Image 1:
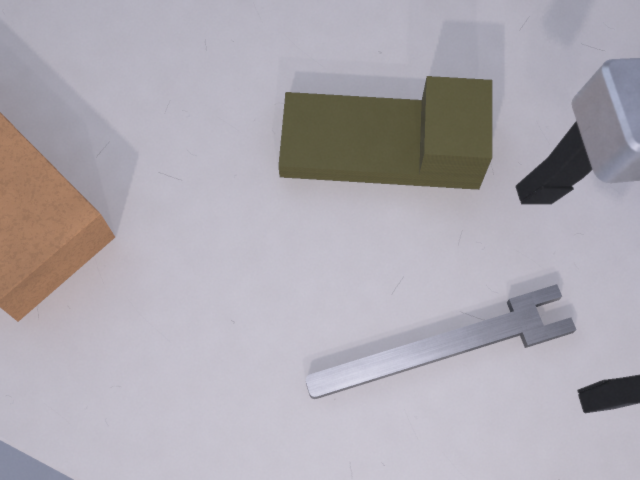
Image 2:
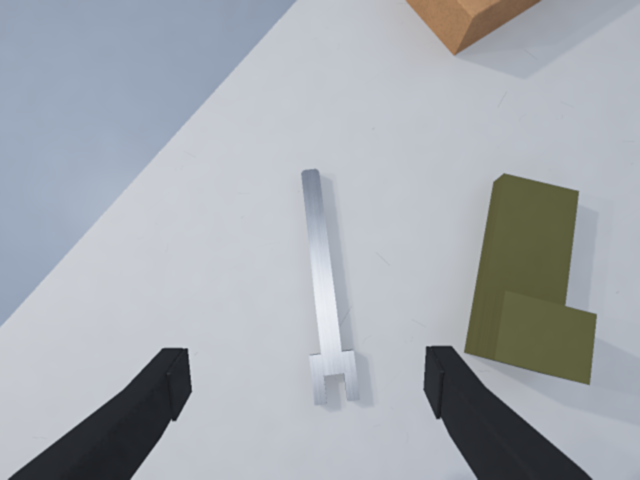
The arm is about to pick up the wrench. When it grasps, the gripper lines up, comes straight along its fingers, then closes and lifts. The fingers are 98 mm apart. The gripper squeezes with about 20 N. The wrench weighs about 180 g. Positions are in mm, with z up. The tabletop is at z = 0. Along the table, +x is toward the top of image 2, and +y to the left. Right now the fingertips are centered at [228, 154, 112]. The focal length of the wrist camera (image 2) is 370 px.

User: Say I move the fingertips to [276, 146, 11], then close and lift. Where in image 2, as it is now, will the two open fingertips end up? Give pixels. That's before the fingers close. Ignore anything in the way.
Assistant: [255, 280] and [393, 279]

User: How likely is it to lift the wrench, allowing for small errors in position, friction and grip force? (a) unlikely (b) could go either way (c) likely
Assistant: b
